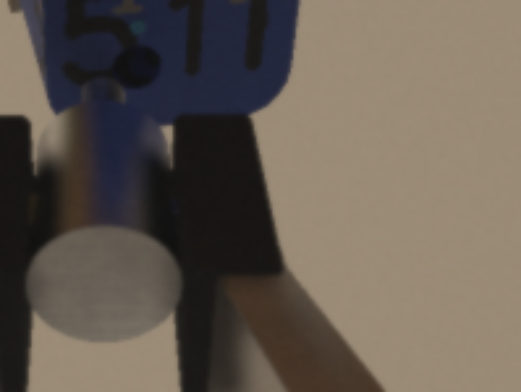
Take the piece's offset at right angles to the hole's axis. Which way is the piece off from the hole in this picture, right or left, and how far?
Left, 6 mm
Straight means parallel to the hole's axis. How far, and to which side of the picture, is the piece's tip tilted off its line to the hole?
10° to the right
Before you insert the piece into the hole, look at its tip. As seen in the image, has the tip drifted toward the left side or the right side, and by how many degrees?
The right side, 10 degrees
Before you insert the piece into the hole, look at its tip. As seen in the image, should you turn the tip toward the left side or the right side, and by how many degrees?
The left side, 10 degrees
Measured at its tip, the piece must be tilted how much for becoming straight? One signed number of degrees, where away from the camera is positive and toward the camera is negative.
-4°
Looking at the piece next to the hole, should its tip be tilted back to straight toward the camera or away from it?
Its tip should be tilted back toward the camera.
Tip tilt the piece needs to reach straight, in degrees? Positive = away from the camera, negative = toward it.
-4°
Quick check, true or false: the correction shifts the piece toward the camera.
True
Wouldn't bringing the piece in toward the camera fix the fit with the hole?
Yes
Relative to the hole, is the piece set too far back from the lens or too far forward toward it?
Too far back from the lens, 2 mm.
